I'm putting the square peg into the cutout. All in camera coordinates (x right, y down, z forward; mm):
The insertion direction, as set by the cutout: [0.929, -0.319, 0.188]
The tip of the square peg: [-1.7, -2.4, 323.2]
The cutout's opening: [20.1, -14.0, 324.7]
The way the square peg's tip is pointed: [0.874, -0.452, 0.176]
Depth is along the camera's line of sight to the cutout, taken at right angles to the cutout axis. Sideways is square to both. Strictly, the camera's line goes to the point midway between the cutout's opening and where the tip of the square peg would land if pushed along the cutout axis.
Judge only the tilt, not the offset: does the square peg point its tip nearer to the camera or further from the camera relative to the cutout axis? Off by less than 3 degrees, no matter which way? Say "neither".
neither
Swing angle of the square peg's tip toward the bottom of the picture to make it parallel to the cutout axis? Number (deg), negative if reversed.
8.3
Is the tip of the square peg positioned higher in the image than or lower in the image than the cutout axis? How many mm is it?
3.9 mm lower
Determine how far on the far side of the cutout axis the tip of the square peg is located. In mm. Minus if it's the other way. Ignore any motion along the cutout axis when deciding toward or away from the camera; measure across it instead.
3.0
